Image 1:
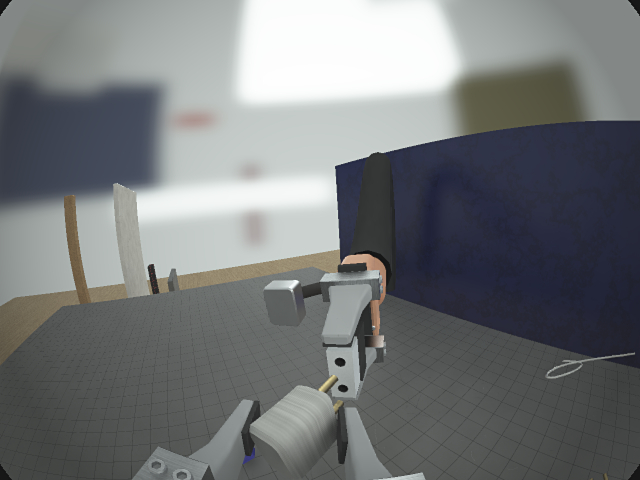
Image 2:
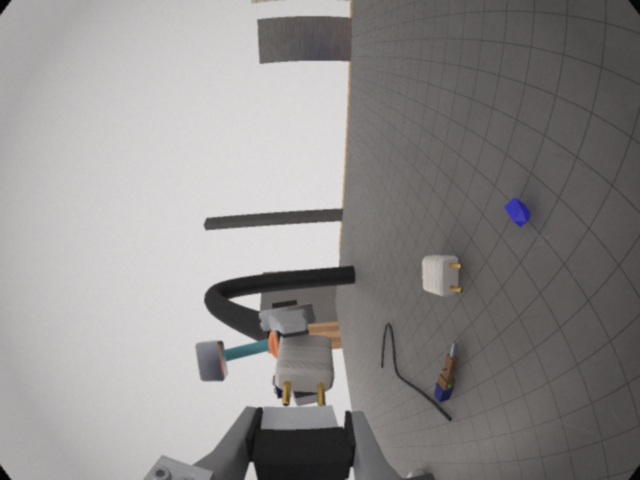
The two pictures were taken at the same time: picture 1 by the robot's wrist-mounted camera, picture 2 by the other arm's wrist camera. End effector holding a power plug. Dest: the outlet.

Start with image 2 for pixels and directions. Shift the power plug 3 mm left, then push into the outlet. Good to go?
No. Tilt the power plug's rear end 5° left and 19° away from the camera, pivoting on its tip. Roll it 3° clockwise, as seen from its rear end. Then make that move, and slide it straight in.
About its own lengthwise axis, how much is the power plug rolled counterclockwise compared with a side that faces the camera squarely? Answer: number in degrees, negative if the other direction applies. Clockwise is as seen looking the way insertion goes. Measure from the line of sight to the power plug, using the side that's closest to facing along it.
2
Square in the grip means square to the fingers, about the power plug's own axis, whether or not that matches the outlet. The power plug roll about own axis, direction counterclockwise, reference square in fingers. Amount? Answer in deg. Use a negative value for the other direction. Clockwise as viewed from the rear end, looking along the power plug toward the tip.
17
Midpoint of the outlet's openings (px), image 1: [341, 375]
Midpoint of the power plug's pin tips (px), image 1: [338, 390]
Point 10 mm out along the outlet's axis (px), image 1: [337, 386]
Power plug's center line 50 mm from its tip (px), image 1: [273, 456]
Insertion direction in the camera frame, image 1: [0.28, -0.10, 0.95]
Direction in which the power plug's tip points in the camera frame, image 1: [0.57, -0.20, 0.79]
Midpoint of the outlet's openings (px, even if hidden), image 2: [298, 416]
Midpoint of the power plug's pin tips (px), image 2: [303, 406]
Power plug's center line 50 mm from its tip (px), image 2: [305, 344]
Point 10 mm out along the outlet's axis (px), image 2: [297, 405]
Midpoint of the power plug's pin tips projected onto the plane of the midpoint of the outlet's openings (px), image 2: [305, 416]
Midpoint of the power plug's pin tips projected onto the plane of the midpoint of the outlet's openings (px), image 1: [342, 380]
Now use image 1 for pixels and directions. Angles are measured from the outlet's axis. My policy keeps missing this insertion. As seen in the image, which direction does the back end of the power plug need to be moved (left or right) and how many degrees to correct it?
Right, 17 degrees
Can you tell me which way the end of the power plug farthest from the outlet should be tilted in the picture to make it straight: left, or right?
Right
